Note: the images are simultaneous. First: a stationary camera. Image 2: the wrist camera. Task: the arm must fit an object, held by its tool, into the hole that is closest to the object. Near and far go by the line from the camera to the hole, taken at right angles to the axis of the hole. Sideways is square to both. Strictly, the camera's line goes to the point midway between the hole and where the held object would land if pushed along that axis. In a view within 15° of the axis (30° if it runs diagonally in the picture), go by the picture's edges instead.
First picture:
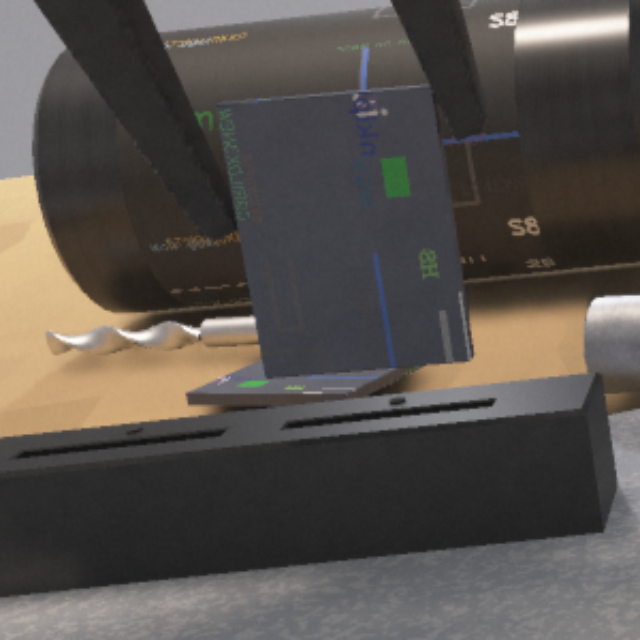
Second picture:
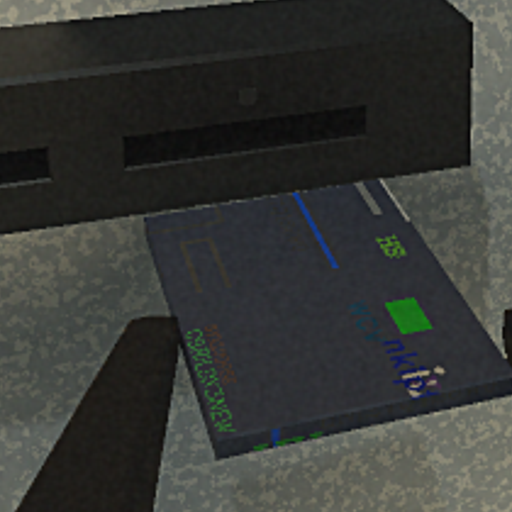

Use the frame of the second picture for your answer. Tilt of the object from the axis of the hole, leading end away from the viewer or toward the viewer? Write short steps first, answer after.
If it were straight, the object would be seen about 30° from end-on
It's seen about 34° from end-on
Its back end leans 34 - 30 = 4° away from the viewer, so its leading end points toward the viewer
Answer: toward
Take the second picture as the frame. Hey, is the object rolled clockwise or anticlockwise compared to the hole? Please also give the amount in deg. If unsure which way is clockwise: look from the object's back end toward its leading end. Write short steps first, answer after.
Across its leading end, its midline runs from (144,225) to (380,186)
Matched to the hole, that would run from (144,225) to (380,186)
So it's rolled about 0°
Answer: 0 deg
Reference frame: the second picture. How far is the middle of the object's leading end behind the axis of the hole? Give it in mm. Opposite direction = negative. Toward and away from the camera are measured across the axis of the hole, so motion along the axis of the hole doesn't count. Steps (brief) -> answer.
The second picture: leading end at (265,205), hole at (248,137)
The first picture: leading end at (370,367), hole at (388,413)
Let g be the gap along the axis, d the offset away from the second picture's camera, and s the offset to the right in the second picture
s ≈ -1.5 mm
In the second picture it looks 6.7 mm out along the axis: 0.46 g + 0.89 d + 0.01 s = 6.7
In the first picture it looks 5.6 mm out along the axis: 0.97 g - 0.26 d + 0.03 s = 5.6
Solving: g = 6.9 mm, d = 4.0 mm
Answer: 4.0
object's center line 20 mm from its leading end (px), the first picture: (342,200)
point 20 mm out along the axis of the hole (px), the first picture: (359,250)
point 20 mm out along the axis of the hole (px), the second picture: (296,230)
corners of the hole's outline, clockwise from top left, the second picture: (124,138), (366,106), (366,135), (126,168)
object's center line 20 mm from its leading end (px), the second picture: (325,324)
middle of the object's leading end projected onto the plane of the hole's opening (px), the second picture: (250,174)
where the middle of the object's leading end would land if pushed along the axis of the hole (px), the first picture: (380,424)
